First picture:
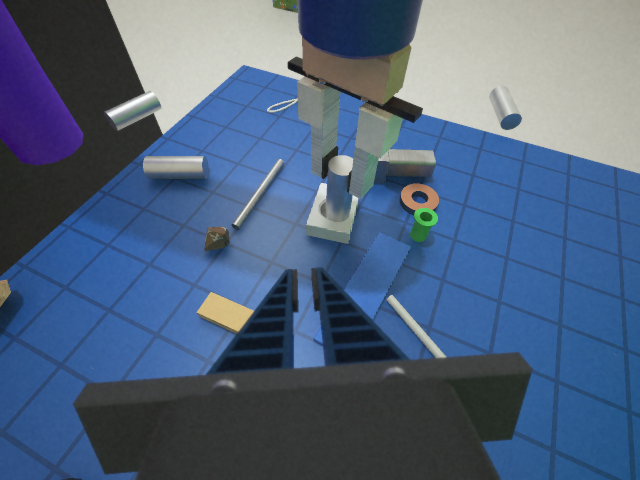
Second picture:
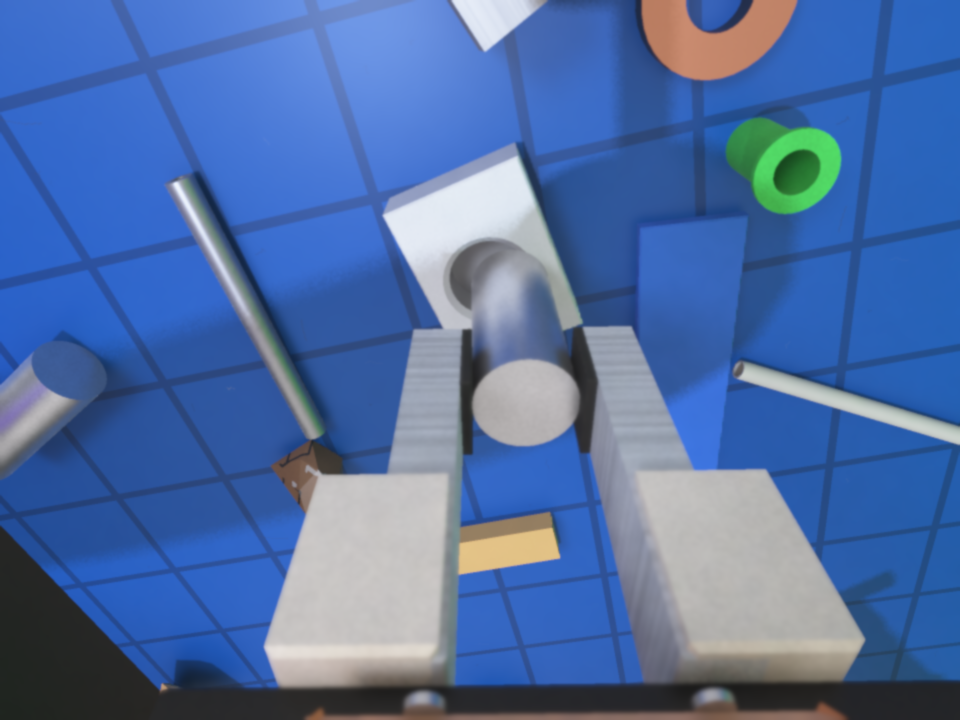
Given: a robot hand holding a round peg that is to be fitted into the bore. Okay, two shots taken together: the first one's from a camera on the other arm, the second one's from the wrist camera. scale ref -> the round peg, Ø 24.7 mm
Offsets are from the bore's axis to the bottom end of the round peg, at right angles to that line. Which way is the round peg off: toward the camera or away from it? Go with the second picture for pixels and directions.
Away from the camera, 2 mm.
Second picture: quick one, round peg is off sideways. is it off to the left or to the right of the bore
to the right
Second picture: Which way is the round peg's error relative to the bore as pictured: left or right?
Right
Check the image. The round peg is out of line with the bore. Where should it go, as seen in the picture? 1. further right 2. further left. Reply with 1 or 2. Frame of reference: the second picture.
2
